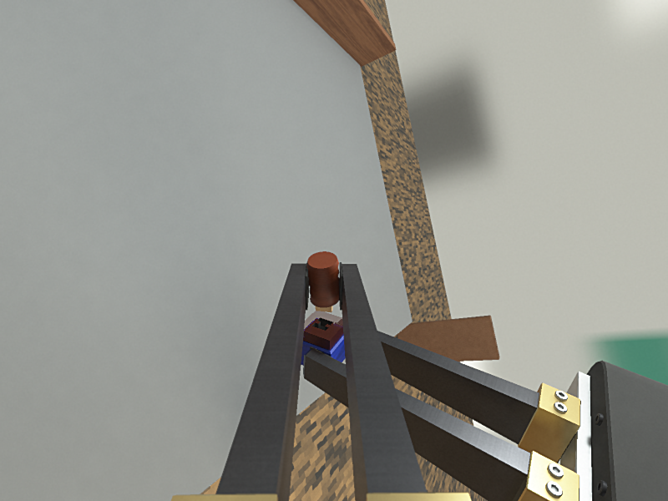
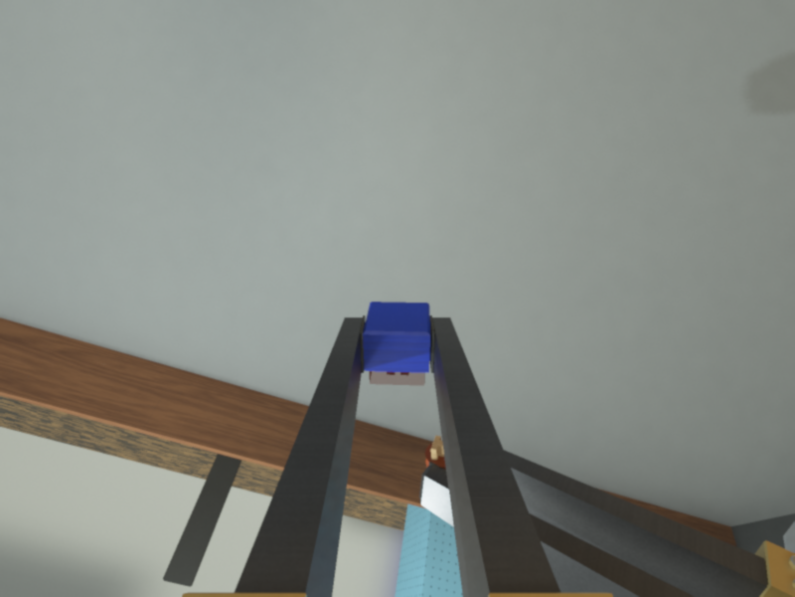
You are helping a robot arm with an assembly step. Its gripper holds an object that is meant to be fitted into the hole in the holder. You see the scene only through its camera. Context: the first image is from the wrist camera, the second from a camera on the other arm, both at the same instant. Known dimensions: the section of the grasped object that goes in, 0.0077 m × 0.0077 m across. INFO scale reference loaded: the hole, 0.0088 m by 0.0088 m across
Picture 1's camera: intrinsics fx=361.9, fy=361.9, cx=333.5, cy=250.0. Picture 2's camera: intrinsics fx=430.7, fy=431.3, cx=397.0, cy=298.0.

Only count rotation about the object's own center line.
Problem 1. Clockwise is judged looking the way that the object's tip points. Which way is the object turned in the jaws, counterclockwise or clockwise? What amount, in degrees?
14° clockwise
